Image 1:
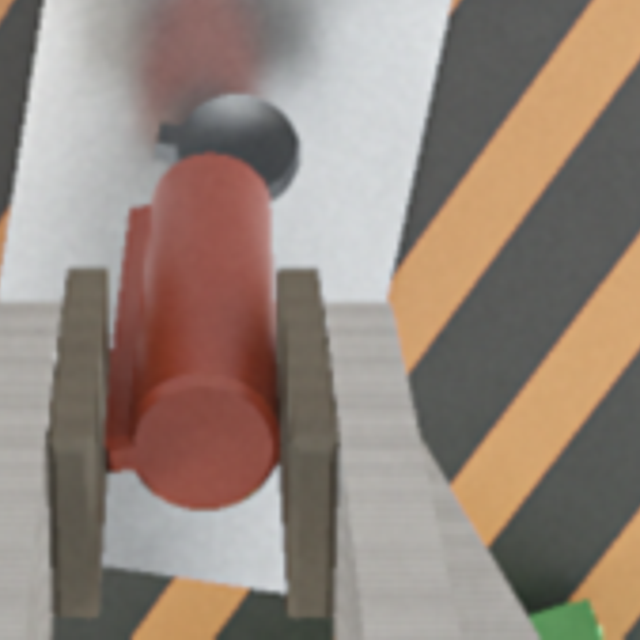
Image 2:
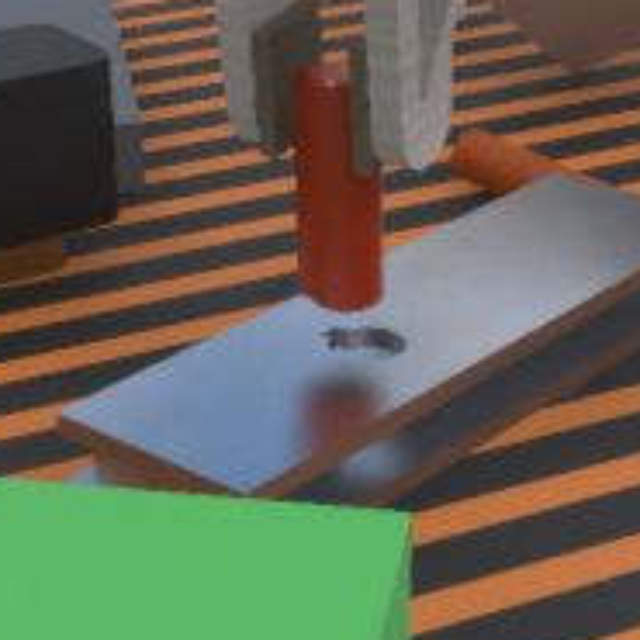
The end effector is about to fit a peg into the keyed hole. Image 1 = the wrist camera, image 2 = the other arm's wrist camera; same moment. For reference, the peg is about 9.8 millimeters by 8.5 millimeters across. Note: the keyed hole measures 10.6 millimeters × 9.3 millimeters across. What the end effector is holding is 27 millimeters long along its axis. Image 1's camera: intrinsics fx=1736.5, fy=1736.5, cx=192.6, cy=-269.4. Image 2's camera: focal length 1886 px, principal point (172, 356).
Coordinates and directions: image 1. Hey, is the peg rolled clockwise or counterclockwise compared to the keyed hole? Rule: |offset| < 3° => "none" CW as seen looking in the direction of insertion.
counterclockwise

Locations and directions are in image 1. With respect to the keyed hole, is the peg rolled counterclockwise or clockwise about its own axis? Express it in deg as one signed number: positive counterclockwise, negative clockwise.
19

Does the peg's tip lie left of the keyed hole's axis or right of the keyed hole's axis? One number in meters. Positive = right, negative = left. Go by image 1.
-0.0021

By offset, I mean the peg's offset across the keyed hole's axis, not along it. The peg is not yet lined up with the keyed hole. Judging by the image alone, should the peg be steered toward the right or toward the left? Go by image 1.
Toward the right

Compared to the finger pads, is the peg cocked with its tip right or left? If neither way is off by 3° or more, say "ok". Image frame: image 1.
ok

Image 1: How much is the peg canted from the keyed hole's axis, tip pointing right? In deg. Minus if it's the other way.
1

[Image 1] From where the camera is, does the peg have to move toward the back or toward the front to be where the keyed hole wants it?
front

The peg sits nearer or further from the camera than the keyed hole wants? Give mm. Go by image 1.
Further, 1.1 mm.

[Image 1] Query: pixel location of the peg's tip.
(210, 207)

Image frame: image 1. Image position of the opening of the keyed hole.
(238, 154)

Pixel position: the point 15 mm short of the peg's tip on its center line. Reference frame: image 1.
(207, 324)

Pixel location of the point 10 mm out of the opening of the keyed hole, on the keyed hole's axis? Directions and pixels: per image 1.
(241, 221)

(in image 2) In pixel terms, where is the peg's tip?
(347, 299)

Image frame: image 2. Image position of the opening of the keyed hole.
(367, 343)

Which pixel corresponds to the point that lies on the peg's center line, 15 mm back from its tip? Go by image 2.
(344, 177)

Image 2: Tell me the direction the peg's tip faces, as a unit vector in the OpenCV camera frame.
[0.06, 0.91, 0.41]

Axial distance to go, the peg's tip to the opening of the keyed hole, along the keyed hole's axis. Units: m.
0.0057 m

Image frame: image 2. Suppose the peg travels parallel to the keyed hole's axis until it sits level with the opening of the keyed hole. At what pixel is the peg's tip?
(347, 344)

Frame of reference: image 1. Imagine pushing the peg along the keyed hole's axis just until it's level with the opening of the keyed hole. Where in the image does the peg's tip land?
(210, 169)

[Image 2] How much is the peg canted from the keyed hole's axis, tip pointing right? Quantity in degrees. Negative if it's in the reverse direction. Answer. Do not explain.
1

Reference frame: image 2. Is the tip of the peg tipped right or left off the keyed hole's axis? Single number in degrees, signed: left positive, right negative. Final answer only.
-1
